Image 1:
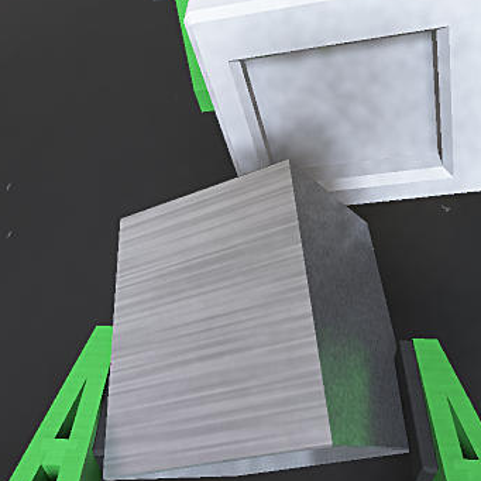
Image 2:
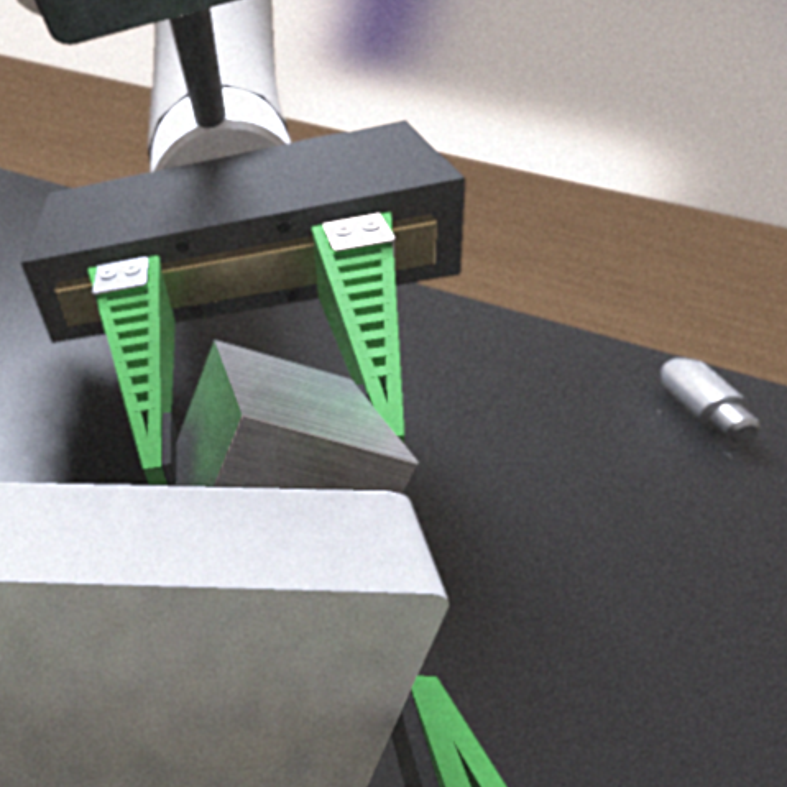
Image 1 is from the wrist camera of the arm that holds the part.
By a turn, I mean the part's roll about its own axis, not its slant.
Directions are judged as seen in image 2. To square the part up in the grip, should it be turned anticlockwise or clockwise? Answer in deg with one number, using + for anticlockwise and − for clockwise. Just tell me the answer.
30
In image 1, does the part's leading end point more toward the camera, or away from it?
Away
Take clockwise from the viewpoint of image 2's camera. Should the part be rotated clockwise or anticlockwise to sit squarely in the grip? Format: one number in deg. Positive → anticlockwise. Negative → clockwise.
30
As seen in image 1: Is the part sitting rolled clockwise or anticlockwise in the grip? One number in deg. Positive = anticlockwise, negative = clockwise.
30
